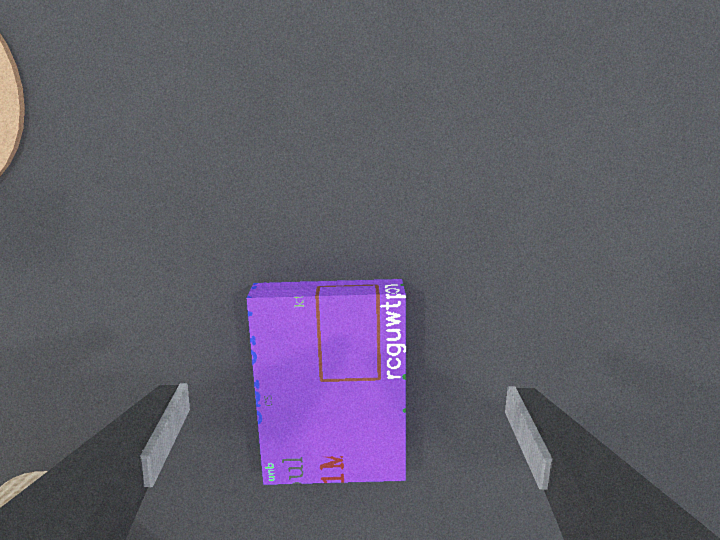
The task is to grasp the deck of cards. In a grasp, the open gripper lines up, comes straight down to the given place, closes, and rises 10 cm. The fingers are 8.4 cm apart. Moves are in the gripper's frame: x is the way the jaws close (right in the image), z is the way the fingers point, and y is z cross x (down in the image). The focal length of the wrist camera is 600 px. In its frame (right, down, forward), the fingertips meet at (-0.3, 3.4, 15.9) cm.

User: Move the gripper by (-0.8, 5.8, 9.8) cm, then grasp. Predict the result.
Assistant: The fingers miss it, and close on air.
